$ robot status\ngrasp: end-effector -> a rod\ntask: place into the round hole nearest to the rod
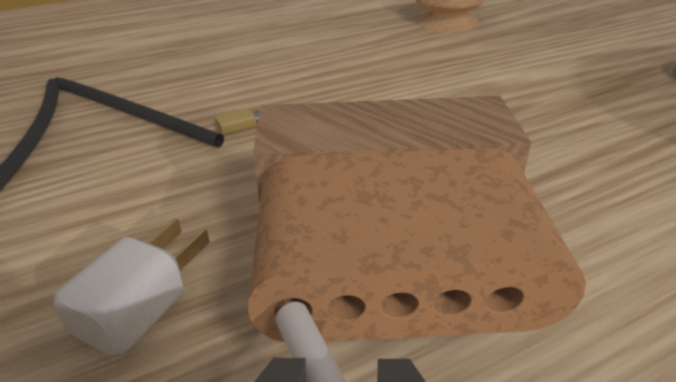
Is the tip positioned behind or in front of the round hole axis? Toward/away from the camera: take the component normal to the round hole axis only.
in front

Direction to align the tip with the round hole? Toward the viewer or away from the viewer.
away

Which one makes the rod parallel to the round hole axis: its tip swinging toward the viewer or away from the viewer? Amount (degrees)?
11.2 degrees toward

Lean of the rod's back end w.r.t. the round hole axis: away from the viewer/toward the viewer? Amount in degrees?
11.2 degrees toward

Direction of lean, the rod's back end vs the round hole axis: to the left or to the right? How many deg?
18.4 degrees right

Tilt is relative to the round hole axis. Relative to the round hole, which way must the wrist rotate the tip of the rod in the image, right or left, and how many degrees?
Right, 18.4 degrees

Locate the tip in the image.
(291, 315)

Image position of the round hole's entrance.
(293, 311)

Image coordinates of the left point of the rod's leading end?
(275, 318)

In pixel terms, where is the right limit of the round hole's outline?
(311, 311)

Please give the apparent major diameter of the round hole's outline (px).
38

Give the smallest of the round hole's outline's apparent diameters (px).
25

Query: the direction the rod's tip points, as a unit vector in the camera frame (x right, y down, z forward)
[-0.38, -0.42, 0.83]

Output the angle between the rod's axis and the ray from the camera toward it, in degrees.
42.5

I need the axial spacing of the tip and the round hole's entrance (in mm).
2.9

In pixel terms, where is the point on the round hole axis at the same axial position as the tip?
(292, 321)

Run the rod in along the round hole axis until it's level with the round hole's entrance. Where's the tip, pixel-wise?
(292, 306)

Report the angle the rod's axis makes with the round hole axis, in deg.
21.5
